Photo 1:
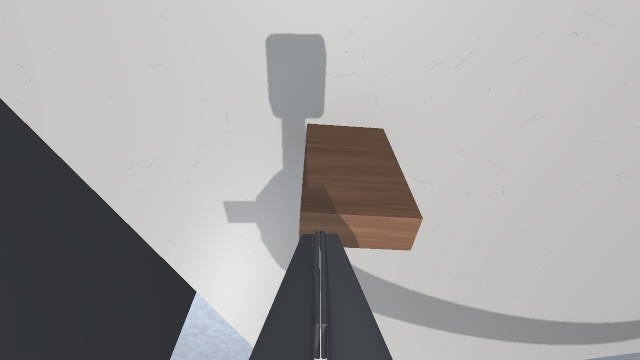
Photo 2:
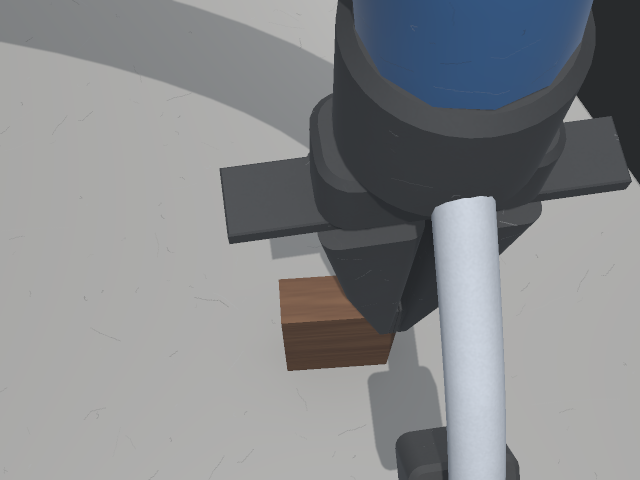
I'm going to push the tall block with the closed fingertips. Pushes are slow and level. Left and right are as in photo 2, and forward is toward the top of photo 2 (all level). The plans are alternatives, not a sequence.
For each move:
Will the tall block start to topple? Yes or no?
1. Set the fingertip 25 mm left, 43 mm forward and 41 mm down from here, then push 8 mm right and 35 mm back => Yes
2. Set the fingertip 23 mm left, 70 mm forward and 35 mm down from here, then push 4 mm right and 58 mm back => Yes
